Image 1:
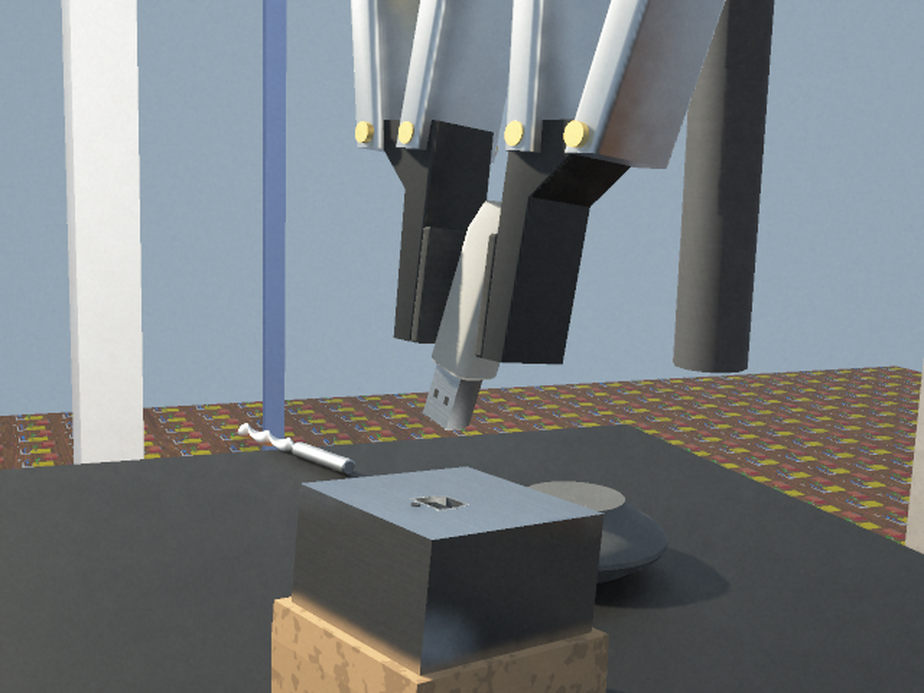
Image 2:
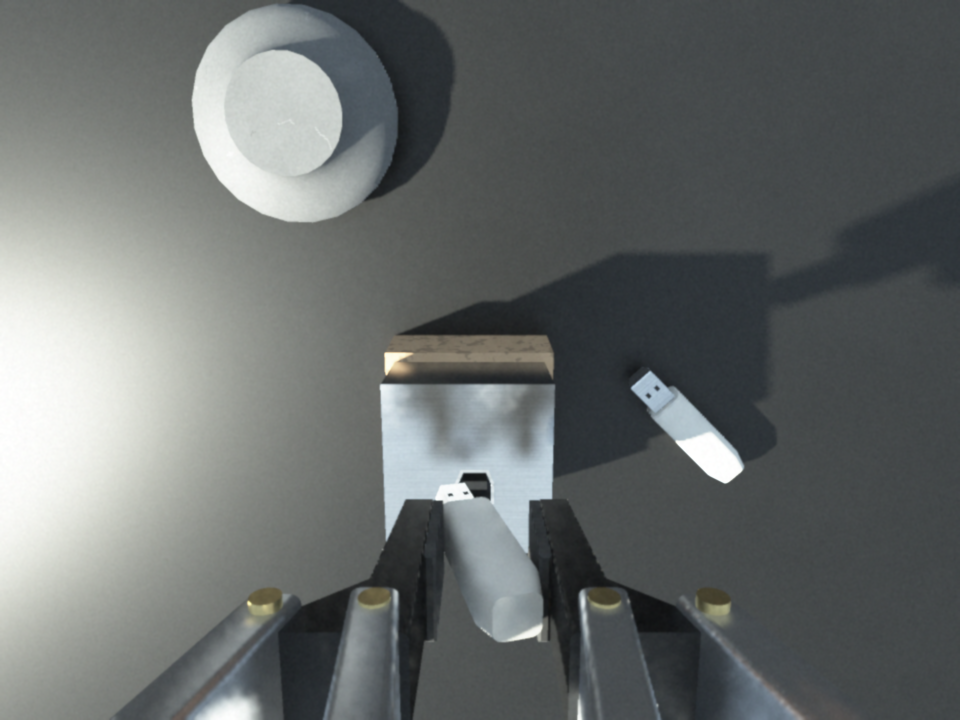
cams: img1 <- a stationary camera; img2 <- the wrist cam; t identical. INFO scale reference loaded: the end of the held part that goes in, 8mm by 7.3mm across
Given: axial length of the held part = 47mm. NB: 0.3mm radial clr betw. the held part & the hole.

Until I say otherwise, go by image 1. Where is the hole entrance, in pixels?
[441, 502]
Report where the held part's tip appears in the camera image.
[447, 421]
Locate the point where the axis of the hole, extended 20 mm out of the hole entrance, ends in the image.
[449, 405]
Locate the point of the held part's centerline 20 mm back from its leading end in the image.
[473, 332]
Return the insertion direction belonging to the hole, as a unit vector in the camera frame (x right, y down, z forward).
[-0.09, 0.99, 0.11]
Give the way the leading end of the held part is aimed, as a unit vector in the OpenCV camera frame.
[-0.27, 0.91, 0.30]
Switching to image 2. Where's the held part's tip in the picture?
[452, 498]
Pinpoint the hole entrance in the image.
[474, 486]
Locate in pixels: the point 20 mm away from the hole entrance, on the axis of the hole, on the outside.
[473, 523]
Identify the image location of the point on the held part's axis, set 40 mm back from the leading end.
[505, 594]
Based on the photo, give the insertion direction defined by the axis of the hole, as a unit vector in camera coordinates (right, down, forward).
[0.00, -0.22, 0.98]
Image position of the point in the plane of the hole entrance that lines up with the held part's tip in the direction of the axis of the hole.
[455, 472]
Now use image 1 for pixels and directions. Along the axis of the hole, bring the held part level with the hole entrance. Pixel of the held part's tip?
[440, 494]
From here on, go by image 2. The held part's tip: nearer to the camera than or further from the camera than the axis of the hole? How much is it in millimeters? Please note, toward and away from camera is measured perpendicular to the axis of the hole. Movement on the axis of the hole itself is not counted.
nearer, 3.7 mm
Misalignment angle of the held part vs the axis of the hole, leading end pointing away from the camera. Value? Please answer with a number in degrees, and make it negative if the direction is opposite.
1
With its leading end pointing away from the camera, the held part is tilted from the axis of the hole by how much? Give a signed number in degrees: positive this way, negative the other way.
1
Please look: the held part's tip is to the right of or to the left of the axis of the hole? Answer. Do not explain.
left
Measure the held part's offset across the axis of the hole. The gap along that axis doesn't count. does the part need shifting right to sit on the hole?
yes
